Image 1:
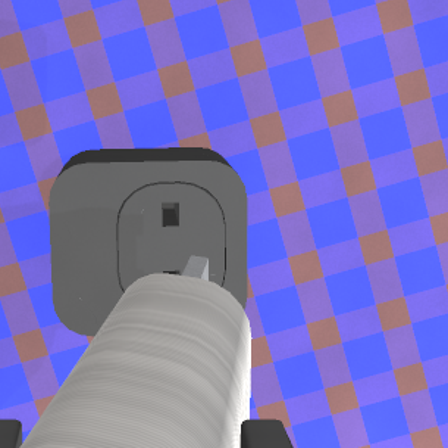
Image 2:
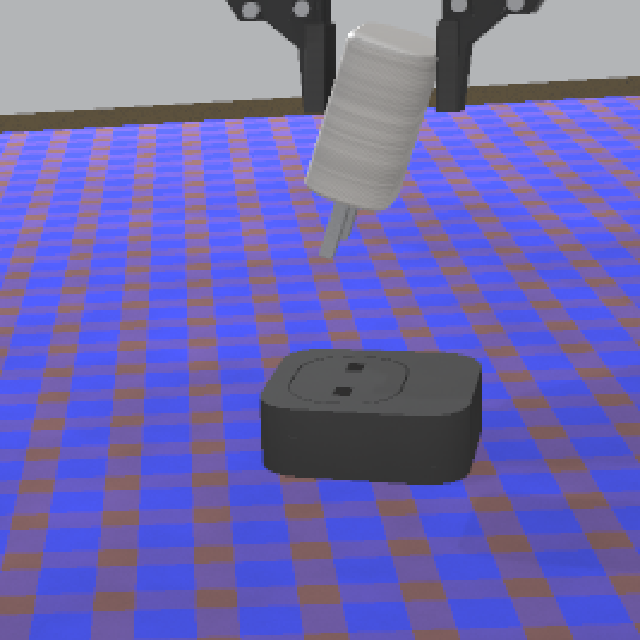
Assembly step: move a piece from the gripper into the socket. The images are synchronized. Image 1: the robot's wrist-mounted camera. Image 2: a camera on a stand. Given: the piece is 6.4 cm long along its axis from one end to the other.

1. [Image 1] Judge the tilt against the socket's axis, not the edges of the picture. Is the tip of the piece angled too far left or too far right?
Too far right
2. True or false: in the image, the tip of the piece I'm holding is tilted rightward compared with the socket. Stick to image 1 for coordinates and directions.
True
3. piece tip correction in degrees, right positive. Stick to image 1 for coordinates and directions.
-17
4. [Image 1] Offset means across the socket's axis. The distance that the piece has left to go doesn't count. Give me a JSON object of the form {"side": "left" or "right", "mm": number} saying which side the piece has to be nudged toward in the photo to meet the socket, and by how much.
{"side": "left", "mm": 3.5}
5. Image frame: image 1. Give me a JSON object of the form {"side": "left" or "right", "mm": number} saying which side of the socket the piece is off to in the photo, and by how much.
{"side": "right", "mm": 3.5}
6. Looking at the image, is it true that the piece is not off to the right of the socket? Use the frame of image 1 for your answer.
No
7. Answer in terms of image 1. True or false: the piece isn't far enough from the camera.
True
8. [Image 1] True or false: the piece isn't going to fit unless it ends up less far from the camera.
False
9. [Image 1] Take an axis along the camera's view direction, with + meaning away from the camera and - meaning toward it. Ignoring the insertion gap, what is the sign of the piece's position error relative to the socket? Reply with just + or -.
-
